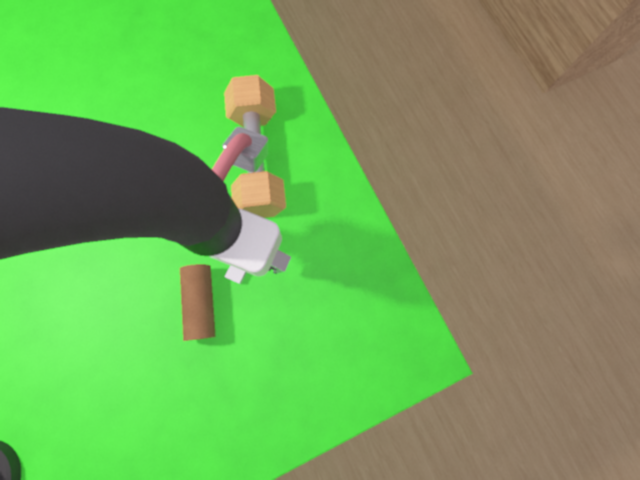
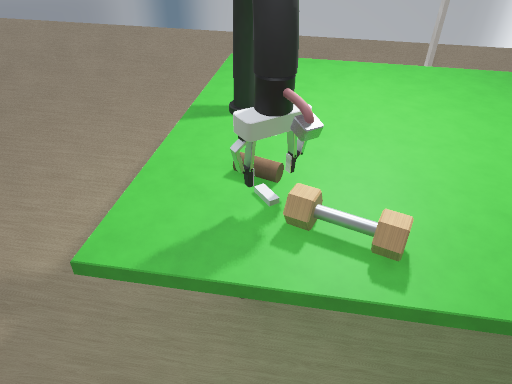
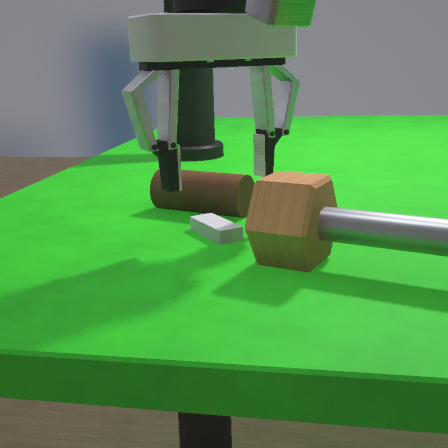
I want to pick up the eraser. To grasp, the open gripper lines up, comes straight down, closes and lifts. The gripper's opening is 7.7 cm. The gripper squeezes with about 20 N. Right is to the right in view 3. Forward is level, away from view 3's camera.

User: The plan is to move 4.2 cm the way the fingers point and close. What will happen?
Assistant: It's held firmly, and lifts cleanly.
